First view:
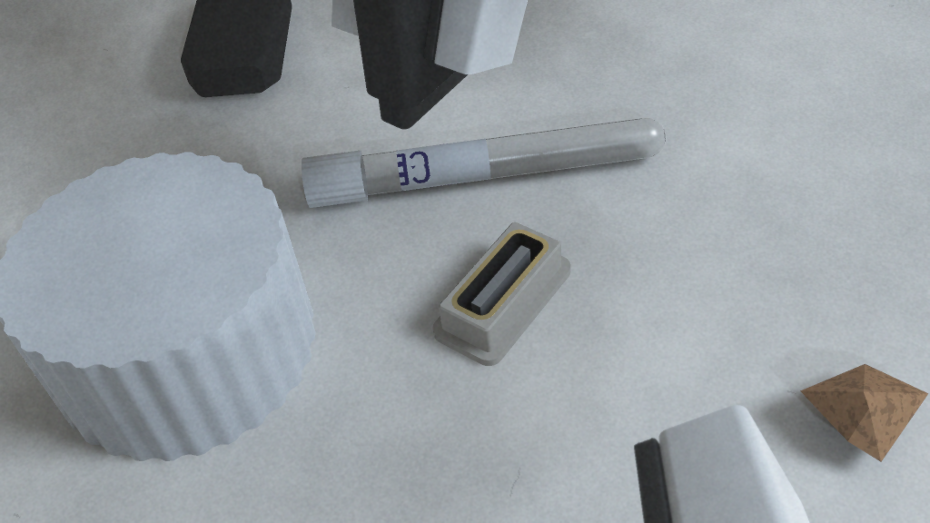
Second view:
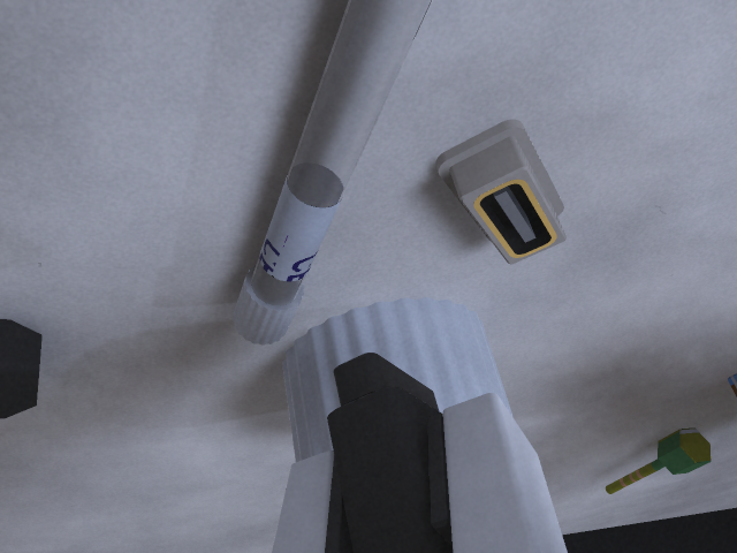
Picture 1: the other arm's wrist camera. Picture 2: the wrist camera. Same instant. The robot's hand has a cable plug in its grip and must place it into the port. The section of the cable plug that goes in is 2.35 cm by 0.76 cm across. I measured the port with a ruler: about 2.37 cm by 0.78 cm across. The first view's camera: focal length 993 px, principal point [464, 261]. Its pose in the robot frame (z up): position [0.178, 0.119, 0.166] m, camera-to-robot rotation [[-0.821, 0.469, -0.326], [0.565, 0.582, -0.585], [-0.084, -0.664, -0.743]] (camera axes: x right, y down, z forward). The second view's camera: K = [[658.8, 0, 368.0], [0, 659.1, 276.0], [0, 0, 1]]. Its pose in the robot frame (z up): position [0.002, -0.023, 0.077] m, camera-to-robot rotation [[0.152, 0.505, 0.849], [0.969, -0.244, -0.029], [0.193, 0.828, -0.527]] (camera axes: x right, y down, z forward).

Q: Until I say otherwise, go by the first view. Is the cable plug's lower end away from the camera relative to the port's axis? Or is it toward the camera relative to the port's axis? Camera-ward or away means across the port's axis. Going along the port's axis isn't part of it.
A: Away
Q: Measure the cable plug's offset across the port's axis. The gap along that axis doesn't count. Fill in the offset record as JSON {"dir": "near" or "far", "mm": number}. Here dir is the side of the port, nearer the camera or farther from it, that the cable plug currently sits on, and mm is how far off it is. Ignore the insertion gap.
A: {"dir": "far", "mm": 28.5}
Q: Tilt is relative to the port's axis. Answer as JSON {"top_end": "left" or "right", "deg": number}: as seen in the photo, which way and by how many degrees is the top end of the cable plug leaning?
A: {"top_end": "right", "deg": 2}
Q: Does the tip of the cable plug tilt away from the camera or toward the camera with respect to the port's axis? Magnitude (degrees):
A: Away, 1 deg
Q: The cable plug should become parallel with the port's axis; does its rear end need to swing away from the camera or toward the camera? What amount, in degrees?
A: Away, 1 deg
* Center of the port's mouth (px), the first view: [501, 273]
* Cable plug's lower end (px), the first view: [426, 94]
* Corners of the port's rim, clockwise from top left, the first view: [516, 230], [546, 244], [484, 318], [453, 302]
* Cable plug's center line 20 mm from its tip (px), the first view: [418, 13]
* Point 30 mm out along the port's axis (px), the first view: [491, 168]
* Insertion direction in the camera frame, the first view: [0.08, 0.66, 0.74]
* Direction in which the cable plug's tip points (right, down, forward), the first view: [0.04, 0.66, 0.75]
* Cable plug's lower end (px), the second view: [386, 381]
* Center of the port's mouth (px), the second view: [517, 221]
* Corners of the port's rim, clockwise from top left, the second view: [476, 200], [518, 180], [553, 240], [517, 256]
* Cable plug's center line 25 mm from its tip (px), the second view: [428, 541]
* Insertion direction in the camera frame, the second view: [-0.19, -0.83, 0.53]
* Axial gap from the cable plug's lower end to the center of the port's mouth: 2.65 cm
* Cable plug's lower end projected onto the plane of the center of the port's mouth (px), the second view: [356, 248]
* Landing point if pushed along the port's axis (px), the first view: [439, 185]
